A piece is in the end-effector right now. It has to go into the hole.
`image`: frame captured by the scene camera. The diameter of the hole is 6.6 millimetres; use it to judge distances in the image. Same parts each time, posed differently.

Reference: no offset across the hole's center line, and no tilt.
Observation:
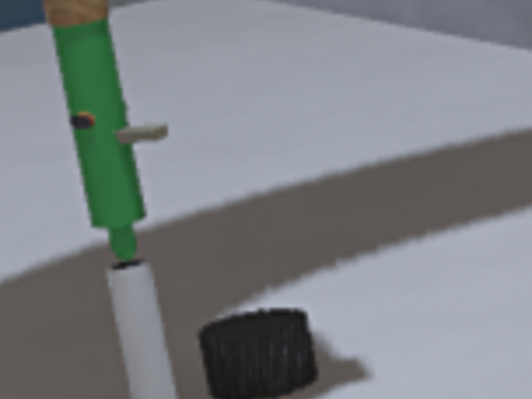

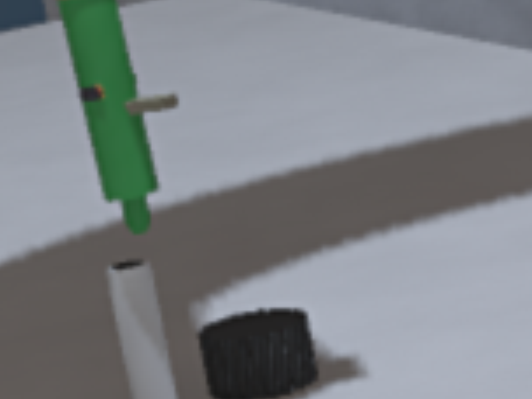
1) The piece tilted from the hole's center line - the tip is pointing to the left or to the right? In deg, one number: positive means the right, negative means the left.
1.9
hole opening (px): (127, 264)

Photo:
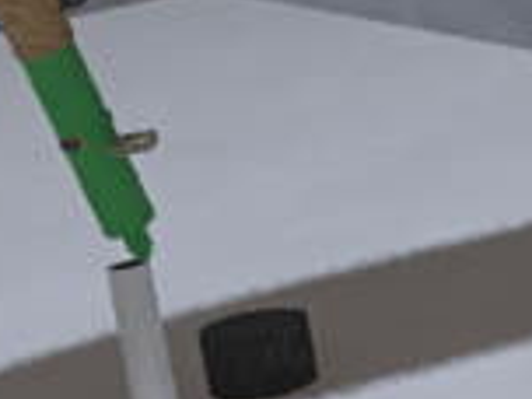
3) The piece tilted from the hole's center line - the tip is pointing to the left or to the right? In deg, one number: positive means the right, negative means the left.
13.4
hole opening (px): (127, 264)

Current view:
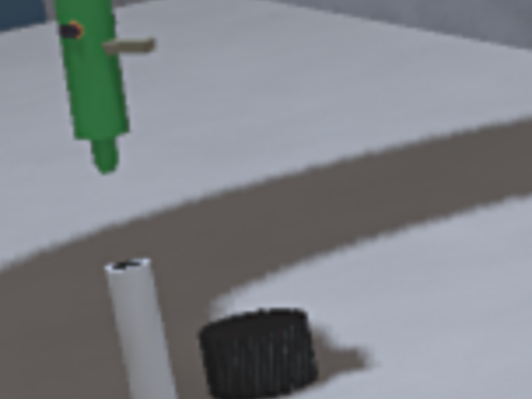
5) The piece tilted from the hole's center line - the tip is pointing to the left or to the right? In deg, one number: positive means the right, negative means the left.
-2.8
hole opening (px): (127, 264)

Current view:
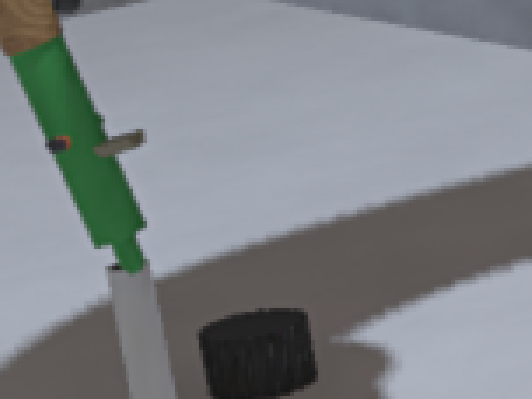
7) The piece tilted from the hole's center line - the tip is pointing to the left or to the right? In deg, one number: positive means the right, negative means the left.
12.9
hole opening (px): (127, 264)

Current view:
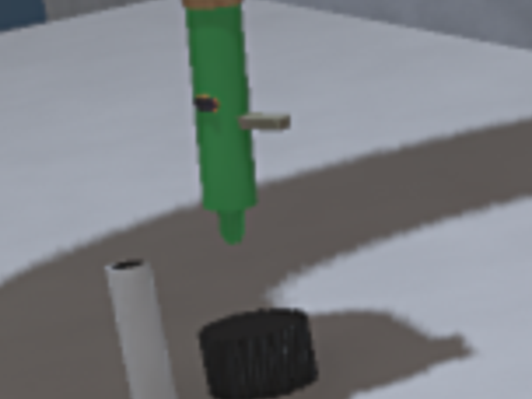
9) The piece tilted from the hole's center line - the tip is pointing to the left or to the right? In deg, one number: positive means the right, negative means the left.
-5.4
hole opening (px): (127, 264)

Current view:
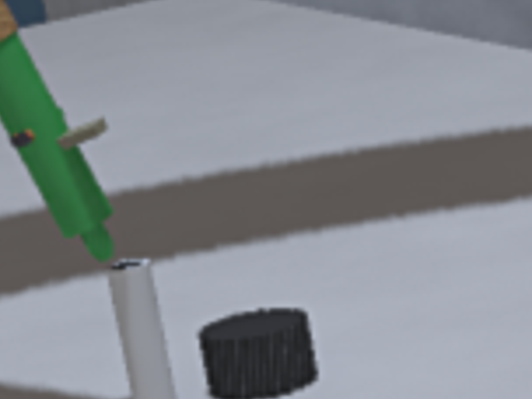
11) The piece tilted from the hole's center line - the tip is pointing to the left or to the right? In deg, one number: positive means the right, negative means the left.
16.9
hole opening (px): (127, 264)
